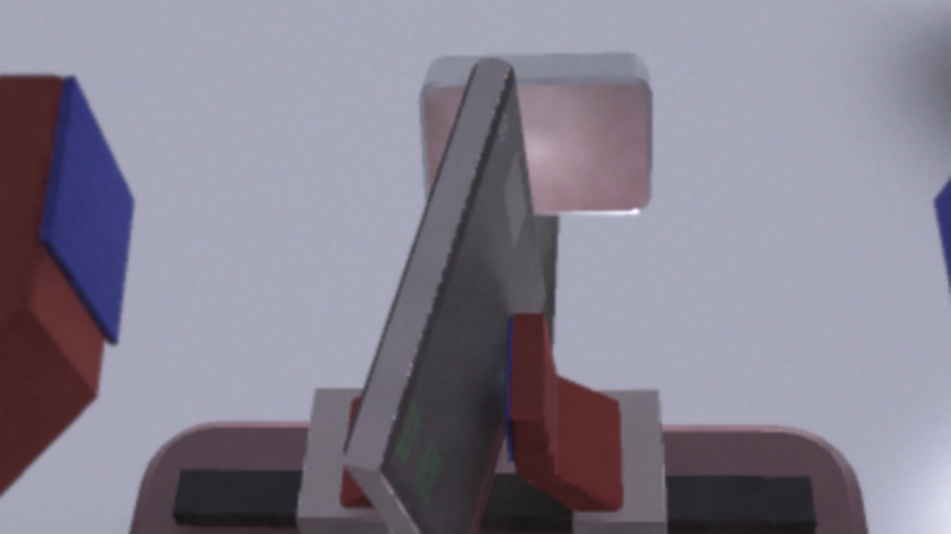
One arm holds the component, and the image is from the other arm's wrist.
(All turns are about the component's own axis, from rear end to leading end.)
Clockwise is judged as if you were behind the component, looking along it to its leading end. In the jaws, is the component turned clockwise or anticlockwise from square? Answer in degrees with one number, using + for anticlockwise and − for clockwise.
15

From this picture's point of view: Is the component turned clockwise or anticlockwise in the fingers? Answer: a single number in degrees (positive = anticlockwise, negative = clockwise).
-15
